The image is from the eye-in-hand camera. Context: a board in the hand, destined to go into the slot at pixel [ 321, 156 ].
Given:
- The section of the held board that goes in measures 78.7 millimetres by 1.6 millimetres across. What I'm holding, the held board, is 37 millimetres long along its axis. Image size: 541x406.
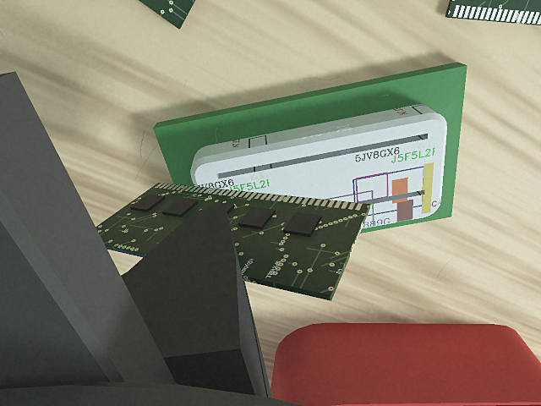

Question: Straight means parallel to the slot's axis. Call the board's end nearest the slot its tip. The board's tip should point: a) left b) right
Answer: a
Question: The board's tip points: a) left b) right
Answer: b
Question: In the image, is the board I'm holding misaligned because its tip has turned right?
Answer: Yes
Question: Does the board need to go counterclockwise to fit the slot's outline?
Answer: Yes
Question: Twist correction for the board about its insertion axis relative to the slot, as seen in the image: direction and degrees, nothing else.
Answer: counterclockwise 2°
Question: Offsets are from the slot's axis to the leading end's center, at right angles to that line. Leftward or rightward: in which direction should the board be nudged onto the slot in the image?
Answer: Rightward
